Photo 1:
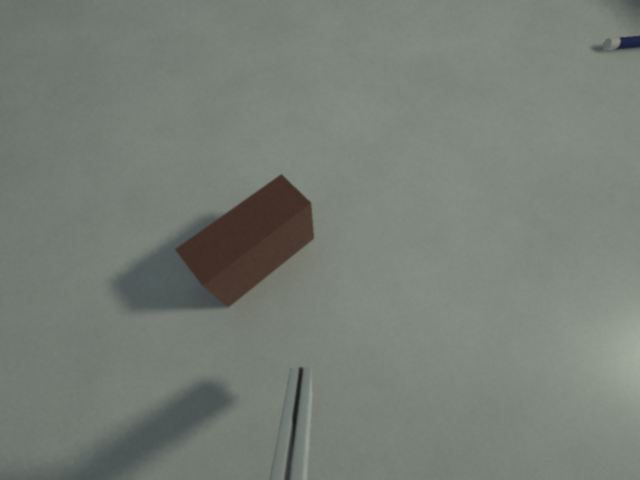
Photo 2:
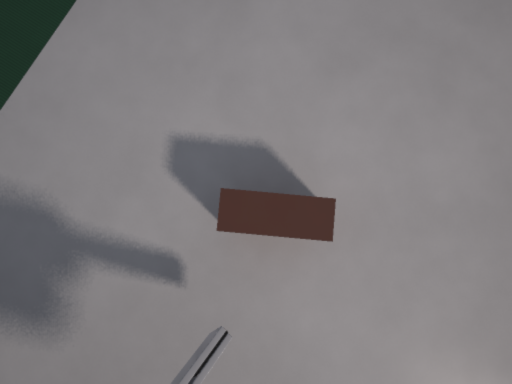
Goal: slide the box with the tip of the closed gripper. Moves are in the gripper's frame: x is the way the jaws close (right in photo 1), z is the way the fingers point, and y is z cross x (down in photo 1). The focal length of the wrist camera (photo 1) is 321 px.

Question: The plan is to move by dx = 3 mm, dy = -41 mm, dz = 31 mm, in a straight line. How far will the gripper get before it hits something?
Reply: All the way

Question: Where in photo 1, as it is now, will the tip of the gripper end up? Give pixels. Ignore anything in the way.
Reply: [312, 262]

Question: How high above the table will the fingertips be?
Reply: 32 mm
